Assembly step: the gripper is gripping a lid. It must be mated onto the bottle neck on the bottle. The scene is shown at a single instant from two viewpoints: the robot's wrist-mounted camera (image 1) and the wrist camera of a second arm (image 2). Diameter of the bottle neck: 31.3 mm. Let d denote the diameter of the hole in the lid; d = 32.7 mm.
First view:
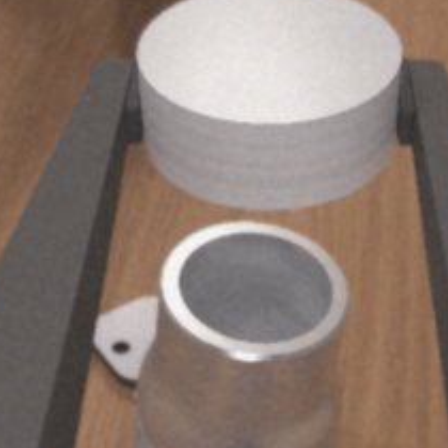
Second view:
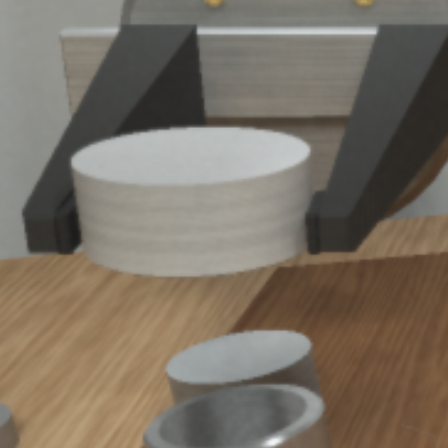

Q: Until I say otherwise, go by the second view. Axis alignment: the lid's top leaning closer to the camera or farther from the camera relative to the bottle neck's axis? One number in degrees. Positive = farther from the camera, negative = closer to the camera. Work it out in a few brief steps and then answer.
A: Bottom at [201, 242]
10 mm back along its center line: [195, 182]
If it were straight, that would be at [188, 182]
The difference has a component of 0.6 px closer to the camera
At about 1.36 px/mm, that's 0.6 / 1.36 = 0.4 mm
Its top leans asin(0.4 / 10) = 2° that way, so its bottom points farther from the camera
Answer: -2

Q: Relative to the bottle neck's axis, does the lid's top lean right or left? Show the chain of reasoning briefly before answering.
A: Bottom at [201, 242]
10 mm back along its center line: [195, 182]
If it were straight, that would be at [188, 182]
The difference has a component of 6.9 px right
At about 6.33 px/mm, that's 6.9 / 6.33 = 1.1 mm
Its top leans asin(1.1 / 10) = 6° that way, so its bottom points left
Answer: Right

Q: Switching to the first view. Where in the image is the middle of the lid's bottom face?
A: [269, 131]

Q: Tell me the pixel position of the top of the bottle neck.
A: [255, 284]

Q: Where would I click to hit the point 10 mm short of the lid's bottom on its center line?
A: [269, 74]

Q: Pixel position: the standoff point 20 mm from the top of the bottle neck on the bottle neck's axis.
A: [269, 190]

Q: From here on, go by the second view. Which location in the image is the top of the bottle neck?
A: [233, 417]

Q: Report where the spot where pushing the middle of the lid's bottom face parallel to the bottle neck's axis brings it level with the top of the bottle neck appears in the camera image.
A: [239, 416]

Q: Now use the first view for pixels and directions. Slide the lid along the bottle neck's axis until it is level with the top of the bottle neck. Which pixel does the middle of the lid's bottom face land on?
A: [248, 284]
